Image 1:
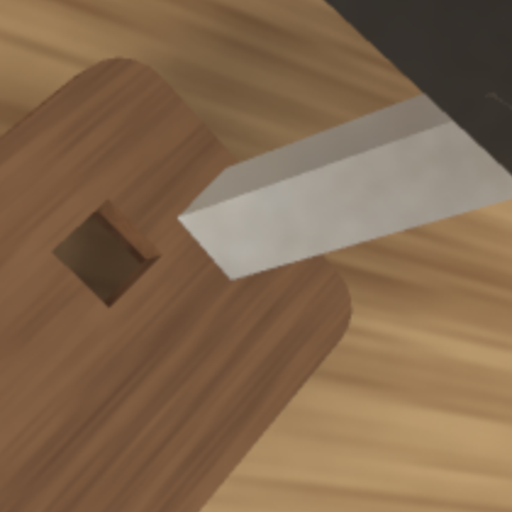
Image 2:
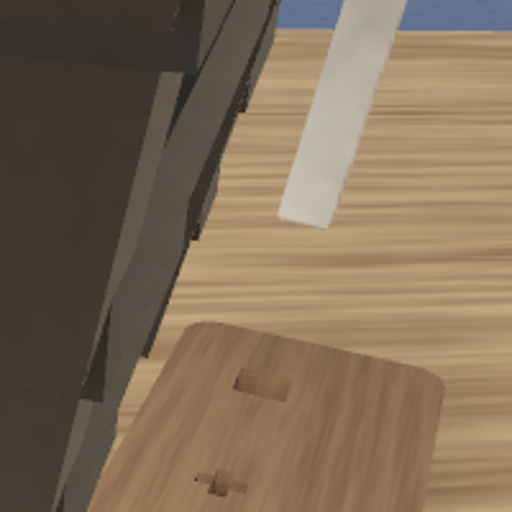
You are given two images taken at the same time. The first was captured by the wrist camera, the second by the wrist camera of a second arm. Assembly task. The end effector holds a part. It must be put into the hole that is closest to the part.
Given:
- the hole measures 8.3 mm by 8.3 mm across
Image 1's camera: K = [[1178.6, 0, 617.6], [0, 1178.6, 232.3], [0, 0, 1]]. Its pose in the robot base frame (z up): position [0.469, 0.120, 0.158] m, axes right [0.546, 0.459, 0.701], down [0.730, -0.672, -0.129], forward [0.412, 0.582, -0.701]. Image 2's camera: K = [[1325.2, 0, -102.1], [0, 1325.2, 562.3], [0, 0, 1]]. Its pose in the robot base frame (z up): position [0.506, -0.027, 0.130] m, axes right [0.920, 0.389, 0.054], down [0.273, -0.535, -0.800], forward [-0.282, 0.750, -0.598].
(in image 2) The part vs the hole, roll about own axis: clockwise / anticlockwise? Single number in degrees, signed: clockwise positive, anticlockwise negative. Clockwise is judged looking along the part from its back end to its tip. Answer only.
1
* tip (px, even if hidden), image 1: x=225, y=224
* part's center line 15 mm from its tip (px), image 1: x=335, y=187

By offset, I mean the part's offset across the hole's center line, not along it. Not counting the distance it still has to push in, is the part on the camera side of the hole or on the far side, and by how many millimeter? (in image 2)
On the camera side, 0.7 mm.

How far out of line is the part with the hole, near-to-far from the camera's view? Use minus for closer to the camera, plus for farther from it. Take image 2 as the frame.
-0.7 mm
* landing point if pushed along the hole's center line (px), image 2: x=263, y=386
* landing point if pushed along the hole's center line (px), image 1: x=106, y=258

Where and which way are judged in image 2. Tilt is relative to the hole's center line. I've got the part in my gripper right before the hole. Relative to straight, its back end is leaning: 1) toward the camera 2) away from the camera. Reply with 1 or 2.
2
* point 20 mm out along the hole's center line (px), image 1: x=192, y=228
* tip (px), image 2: x=304, y=221
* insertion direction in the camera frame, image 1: [-0.70, 0.13, 0.70]
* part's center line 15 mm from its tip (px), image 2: x=338, y=115
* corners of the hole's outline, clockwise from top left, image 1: x=51, y=251, x=108, y=198, x=163, y=254, x=109, y=308
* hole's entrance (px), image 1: x=108, y=253

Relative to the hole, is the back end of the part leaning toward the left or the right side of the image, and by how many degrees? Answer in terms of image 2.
Toward the right side, 4 degrees

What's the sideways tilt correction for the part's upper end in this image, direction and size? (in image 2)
Left, 4°
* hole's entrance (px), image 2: x=262, y=384
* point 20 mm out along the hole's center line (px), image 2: x=292, y=265
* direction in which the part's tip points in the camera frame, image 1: [-0.80, 0.20, 0.56]

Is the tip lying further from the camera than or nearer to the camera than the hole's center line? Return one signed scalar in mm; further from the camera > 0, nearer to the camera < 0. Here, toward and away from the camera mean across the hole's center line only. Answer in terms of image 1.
-0.5

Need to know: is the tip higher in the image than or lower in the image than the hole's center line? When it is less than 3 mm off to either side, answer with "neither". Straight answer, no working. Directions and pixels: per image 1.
neither

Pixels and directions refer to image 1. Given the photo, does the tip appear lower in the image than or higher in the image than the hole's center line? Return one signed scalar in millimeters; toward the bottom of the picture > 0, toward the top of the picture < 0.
0.5
